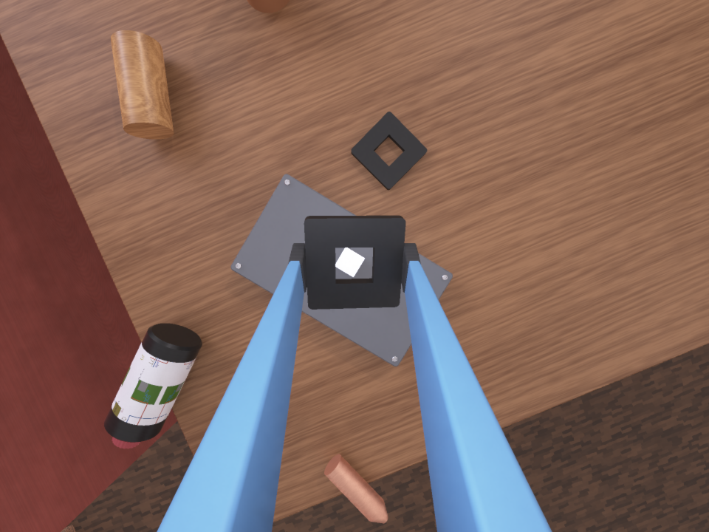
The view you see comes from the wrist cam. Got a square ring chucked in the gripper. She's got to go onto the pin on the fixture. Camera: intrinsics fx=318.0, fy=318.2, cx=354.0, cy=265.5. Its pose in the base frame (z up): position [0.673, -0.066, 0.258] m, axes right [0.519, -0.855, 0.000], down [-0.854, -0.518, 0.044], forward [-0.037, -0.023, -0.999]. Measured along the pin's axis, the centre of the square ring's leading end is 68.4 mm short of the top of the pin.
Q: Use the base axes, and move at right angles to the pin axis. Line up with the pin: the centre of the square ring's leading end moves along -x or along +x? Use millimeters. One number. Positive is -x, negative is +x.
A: +3.6

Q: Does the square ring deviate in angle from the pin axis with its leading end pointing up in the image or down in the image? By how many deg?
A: Hard to tell from this view: somewhere between 28 degrees up and 3 degrees down. A closer look or another angle would help.

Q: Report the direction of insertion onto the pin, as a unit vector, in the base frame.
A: [0.00, 0.00, -1.00]

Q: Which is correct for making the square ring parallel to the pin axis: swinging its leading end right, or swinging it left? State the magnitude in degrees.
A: Can't tell exactly from this view: probably between 19 degrees left and 11 degrees right. I'd look again from closer, or from another side.

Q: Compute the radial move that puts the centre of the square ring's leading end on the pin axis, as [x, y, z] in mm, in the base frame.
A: [-3.6, 1.4, 0.0]

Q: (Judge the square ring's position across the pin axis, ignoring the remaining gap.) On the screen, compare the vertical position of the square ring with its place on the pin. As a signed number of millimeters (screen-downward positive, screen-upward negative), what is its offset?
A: -2.4 mm

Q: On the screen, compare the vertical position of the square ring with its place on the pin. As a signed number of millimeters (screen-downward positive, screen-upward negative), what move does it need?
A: +2.4 mm

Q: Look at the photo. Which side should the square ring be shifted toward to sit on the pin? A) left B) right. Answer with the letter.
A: A

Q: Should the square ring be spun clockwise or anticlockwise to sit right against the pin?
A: clockwise

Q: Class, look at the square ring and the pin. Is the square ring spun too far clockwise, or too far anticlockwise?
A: anticlockwise

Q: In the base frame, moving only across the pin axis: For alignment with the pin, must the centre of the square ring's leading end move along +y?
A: Yes
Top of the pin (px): (349, 262)
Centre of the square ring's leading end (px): (354, 261)
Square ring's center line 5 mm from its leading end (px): (354, 265)
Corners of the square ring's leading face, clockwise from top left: (304, 215), (403, 215), (397, 301), (308, 304)
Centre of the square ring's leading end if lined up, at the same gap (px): (347, 266)
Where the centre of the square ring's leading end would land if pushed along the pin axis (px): (354, 258)
